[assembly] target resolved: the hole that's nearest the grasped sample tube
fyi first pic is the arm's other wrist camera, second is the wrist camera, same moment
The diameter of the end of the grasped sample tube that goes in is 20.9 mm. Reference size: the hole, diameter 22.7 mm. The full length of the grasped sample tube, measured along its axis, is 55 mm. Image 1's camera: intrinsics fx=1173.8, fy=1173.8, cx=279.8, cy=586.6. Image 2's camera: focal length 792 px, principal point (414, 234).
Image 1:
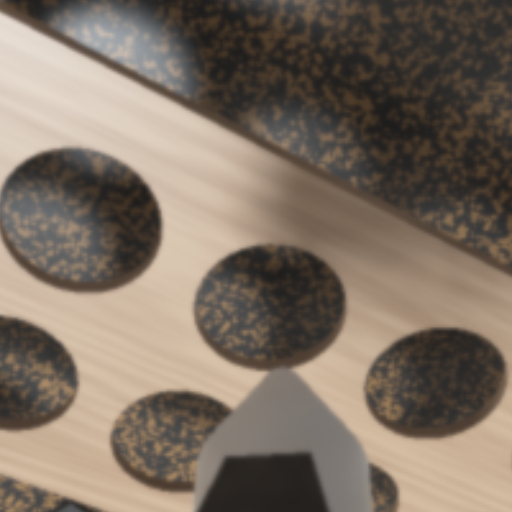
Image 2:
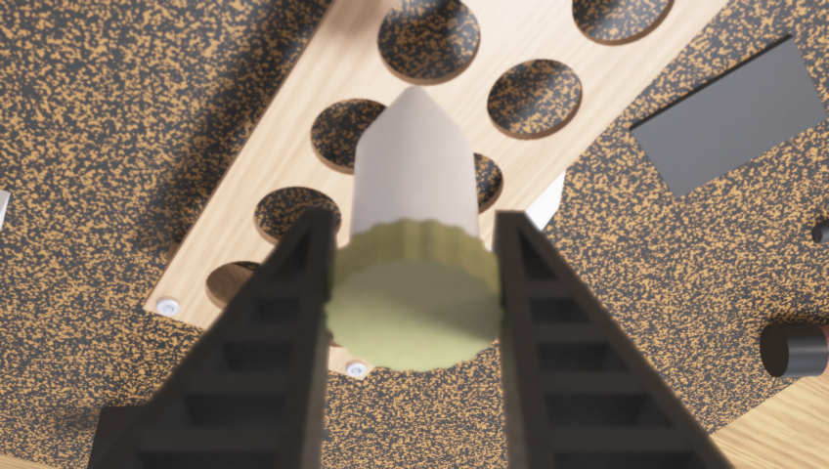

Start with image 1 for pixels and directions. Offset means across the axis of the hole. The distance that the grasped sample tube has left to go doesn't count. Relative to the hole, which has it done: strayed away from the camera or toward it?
toward
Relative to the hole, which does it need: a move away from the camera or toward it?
away
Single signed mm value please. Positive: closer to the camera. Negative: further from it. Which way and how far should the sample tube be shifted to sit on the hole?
-5.1
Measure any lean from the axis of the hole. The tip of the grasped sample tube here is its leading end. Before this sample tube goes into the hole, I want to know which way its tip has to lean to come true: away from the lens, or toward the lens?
Toward the lens
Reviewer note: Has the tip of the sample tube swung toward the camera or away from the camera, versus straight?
The tip has swung 5° away from the camera.
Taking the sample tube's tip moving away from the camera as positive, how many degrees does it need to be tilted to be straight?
-5°
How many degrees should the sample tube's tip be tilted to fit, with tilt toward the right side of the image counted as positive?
-2°
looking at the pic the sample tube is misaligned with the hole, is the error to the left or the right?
to the right
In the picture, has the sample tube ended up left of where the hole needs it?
No
